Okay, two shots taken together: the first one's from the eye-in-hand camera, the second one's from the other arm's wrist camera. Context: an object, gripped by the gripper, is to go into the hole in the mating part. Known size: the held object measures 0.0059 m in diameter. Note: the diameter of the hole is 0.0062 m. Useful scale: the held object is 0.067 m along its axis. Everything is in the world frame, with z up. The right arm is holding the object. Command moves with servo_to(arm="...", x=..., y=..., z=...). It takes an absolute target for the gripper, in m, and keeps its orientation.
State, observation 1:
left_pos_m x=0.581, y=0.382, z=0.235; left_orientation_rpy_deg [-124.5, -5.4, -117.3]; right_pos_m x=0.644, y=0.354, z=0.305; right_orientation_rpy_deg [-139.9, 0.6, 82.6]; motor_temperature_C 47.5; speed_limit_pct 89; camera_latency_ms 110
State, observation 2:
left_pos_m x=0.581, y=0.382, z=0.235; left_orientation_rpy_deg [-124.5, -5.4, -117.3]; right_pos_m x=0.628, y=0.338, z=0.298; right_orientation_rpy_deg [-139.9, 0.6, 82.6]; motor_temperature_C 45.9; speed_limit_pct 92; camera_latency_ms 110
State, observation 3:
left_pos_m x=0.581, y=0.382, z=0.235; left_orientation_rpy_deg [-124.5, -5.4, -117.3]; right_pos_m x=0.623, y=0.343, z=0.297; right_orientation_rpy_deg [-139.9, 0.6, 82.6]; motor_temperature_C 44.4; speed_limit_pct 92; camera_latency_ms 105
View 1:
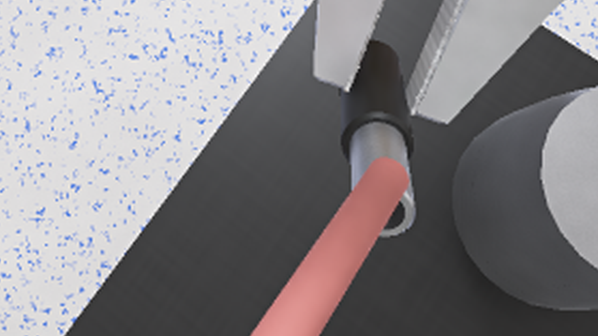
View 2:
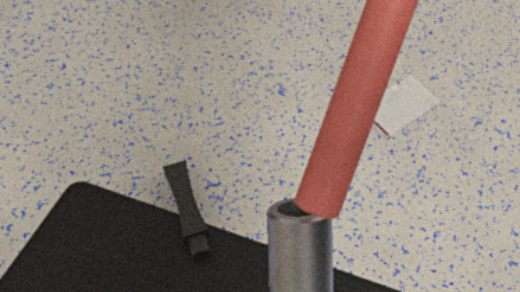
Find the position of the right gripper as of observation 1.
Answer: x=0.644, y=0.354, z=0.305
